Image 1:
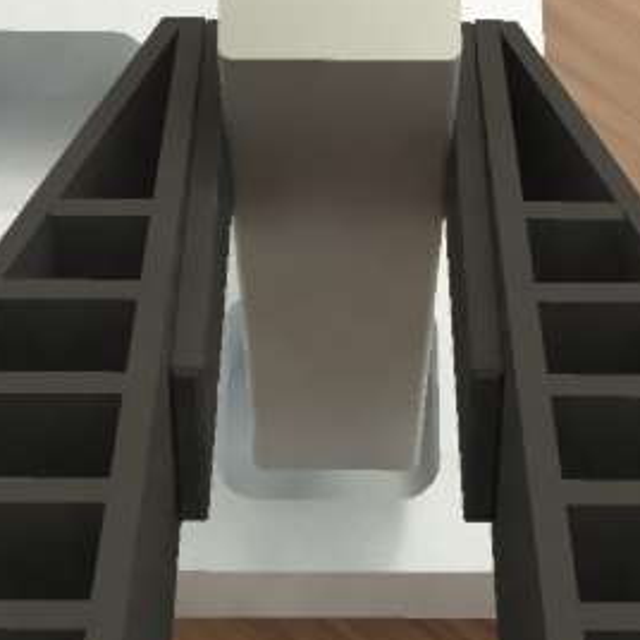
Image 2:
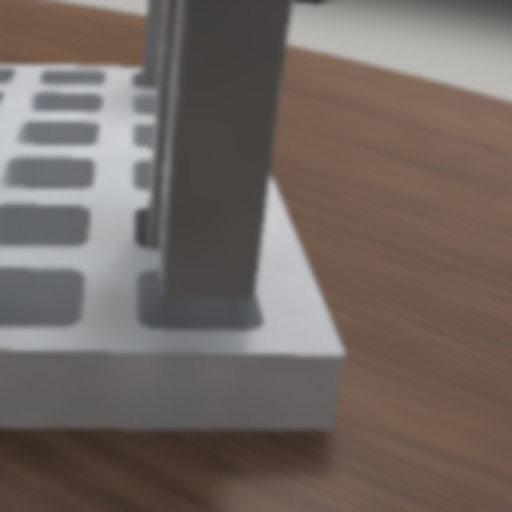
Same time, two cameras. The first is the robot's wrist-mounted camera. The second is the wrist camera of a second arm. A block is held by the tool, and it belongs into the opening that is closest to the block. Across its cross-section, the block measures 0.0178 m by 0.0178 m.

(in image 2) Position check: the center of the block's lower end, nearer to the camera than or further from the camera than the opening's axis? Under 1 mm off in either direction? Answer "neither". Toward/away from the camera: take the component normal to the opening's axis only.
Nearer
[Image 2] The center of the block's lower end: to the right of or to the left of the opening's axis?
Right
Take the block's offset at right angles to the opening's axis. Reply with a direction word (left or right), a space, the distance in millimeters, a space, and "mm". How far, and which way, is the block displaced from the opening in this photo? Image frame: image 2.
right 1 mm
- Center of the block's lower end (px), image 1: x=336, y=392
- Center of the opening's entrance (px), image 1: x=329, y=393
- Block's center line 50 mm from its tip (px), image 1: x=338, y=181
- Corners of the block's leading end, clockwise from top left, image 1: x=257, y=317, x=417, y=318, x=419, y=470, x=253, y=470
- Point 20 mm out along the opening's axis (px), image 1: x=329, y=321
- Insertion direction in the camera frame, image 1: [-0.02, 0.50, 0.87]
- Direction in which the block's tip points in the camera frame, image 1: [-0.02, 0.50, 0.87]
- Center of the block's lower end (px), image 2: x=205, y=276
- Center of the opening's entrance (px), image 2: x=197, y=299
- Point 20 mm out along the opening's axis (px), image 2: x=205, y=207
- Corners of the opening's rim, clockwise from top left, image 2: x=134, y=269, x=250, y=273, x=267, y=331, x=136, y=329
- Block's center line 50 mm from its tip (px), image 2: x=230, y=24
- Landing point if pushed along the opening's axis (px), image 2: x=202, y=305
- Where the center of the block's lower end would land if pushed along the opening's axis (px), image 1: x=336, y=414
